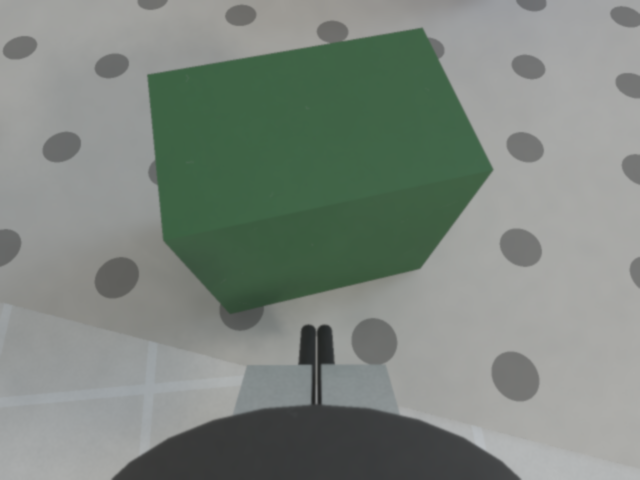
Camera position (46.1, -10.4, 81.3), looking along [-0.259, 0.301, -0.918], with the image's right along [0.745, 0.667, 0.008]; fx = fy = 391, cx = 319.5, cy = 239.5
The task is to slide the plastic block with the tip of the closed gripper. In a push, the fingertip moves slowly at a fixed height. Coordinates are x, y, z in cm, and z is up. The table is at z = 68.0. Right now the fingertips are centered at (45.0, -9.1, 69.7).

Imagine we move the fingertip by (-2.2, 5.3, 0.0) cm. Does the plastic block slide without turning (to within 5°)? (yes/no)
no
